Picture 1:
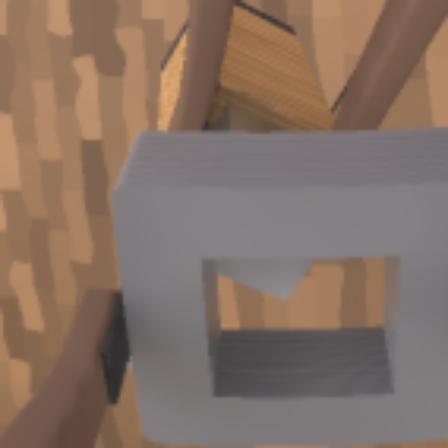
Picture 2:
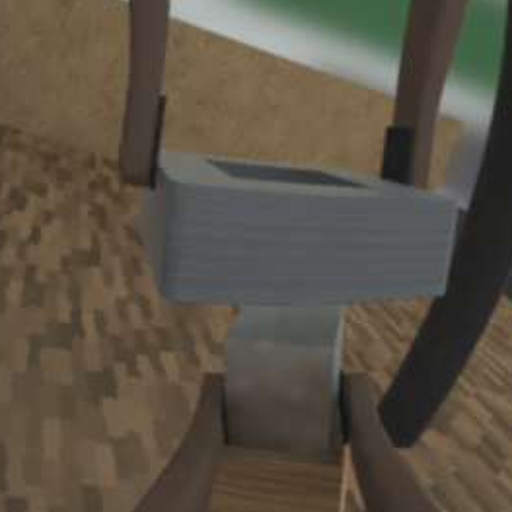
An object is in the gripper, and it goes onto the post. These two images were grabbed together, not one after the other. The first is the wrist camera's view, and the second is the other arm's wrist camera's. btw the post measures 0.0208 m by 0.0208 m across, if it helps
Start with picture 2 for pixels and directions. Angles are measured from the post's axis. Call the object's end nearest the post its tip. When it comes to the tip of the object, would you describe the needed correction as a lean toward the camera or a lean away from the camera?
Away
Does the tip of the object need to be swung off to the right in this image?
Yes.
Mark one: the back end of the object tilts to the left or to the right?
right
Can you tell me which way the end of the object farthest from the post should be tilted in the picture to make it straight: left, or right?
Left
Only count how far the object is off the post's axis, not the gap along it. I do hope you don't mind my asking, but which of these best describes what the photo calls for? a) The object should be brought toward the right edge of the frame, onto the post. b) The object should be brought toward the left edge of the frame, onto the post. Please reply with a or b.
a
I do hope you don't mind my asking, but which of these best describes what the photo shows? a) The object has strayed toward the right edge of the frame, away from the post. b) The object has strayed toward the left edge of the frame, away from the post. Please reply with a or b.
b
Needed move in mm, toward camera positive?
-3.8 mm
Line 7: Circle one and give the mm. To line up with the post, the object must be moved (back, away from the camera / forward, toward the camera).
Back, away from the camera, 3.8 mm
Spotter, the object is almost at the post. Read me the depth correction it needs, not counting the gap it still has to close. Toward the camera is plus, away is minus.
-3.8 mm
